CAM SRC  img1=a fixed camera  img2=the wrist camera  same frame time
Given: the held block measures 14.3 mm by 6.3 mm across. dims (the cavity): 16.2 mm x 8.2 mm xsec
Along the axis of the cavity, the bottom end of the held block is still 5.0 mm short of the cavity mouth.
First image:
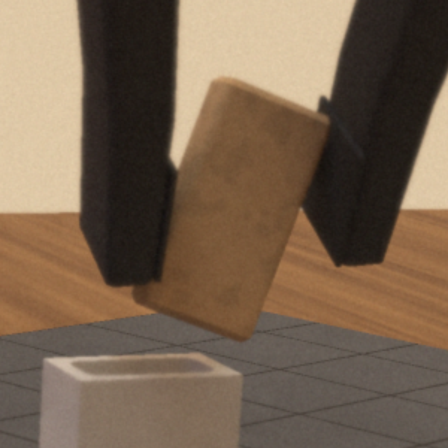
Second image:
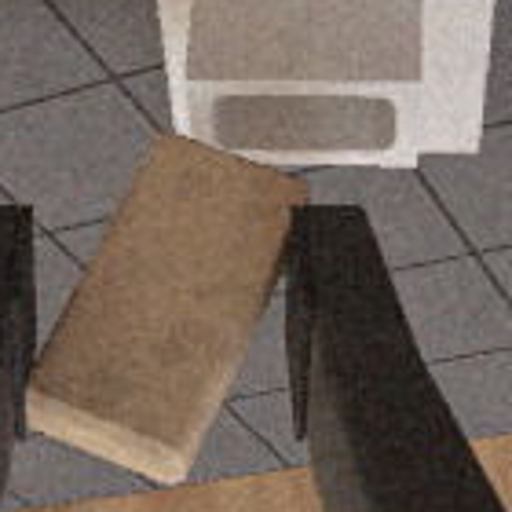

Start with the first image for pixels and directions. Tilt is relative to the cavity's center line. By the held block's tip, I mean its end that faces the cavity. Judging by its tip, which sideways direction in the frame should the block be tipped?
Right
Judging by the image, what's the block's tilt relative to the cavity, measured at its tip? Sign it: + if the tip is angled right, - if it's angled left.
-18°
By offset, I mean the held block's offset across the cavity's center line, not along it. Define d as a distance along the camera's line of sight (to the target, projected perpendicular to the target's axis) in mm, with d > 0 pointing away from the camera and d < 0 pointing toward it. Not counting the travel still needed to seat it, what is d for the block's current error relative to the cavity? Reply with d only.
2.2
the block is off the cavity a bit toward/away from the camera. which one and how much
away, 2.2 mm
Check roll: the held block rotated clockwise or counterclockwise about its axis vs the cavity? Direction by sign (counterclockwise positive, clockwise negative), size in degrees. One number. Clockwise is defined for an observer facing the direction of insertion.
-5
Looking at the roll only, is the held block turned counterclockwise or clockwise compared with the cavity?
clockwise
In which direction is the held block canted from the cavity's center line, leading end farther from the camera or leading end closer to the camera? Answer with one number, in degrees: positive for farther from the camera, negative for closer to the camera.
-9
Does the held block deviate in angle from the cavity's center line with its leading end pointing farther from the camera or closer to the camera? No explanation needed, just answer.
closer
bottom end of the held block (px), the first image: (188, 323)
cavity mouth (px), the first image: (142, 366)
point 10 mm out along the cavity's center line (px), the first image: (147, 281)
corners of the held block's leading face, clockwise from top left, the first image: (134, 302), (227, 337), (241, 343), (147, 308)
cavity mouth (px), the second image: (303, 124)
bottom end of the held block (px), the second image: (237, 169)
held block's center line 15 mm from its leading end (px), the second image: (166, 309)
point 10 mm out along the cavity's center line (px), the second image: (298, 218)
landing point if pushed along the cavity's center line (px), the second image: (240, 122)
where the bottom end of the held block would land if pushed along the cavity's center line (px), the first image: (185, 365)
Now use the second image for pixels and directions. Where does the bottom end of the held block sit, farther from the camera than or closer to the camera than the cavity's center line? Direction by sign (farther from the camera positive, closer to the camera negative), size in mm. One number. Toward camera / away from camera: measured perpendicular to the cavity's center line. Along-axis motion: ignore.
+0.4
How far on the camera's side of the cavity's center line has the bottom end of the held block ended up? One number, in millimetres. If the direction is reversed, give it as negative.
-0.4
